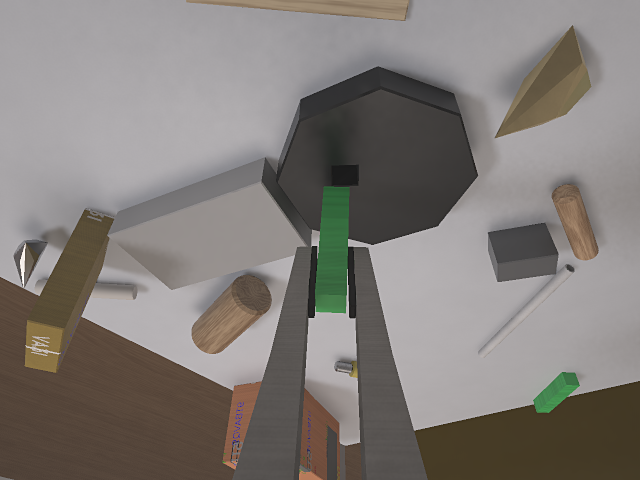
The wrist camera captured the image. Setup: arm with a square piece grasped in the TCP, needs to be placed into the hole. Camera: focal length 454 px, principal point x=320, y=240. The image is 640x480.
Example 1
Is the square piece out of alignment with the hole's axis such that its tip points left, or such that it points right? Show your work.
Tip at x=336, y=196
50 mm back along its center line: x=331, y=286
If it were straight, that would be at x=337, y=288
The difference has a component of 5.5 px left
At about 2.7 px/mm, that's 5.5 / 2.7 = 2.0 mm
Its back end leans asin(2.0 / 50) = 2° that way, so its tip points right
=> Right
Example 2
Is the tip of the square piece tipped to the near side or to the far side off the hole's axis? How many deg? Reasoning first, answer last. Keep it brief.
If it were straight, the square piece would be seen about 43° from end-on
It's seen about 42° from end-on
Its back end leans 43 - 42 = 1° to the near side, so its tip points to the far side
=> Far side, 1°
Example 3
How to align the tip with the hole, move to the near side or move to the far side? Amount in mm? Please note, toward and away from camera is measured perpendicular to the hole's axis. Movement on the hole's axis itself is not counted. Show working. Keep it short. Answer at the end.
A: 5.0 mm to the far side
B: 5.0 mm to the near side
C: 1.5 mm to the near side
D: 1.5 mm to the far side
Tip at x=336, y=196, hole at x=345, y=175
Gap along the axis ≈ 7.9 mm
Pushed straight in, it lands at x=336, y=184
Its miss has a component of 8.5 px to the far side
Scale that way ≈ 1.69 px/mm
Offset = 8.5 / 1.69 = 5.0 mm
=> B
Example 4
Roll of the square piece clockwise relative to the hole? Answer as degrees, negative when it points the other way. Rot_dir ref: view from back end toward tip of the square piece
2
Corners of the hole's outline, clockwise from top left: x=331, y=166, x=357, y=165, x=357, y=185, x=332, y=185
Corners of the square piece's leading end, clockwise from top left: x=323, y=186, x=349, y=187, x=348, y=206, x=324, y=205
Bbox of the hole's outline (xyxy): [331, 165, 357, 185]
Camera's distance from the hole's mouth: 20.6 cm
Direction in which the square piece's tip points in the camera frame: [0.06, -0.74, 0.68]
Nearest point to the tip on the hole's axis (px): x=345, y=187
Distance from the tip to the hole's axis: 6.4 mm
